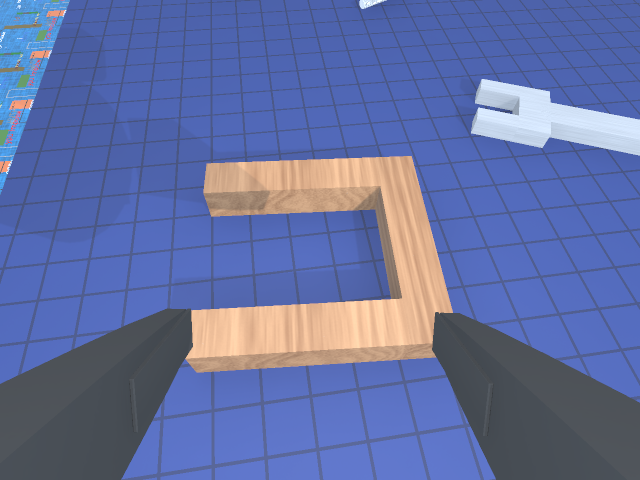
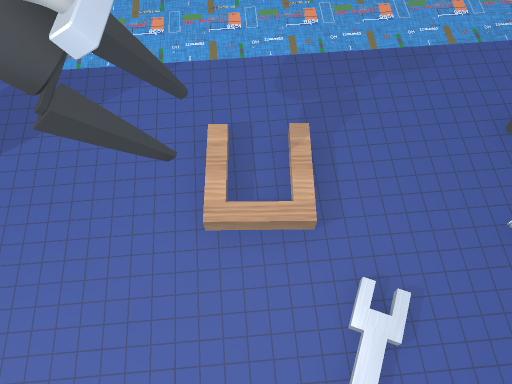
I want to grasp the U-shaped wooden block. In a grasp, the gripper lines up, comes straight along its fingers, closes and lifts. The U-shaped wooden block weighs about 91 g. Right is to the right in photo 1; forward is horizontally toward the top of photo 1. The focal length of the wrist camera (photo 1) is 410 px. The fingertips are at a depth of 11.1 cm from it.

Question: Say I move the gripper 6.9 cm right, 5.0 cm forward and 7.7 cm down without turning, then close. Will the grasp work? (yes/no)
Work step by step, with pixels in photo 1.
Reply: Open fingertips: (386, 290) and (516, 292)
Their height above the table: 1.5 cm
Way in: a finger hits the U-shaped wooden block at (389, 310).
Answer: no

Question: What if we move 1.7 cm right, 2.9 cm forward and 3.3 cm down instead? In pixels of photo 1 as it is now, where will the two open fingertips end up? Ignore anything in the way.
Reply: (272, 286) and (445, 289)

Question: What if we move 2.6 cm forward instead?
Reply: (206, 247) and (420, 250)

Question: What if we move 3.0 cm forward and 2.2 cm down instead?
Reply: (221, 271) and (404, 273)

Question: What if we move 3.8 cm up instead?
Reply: (143, 253) and (483, 259)

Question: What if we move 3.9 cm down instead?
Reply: (219, 368) and (405, 371)
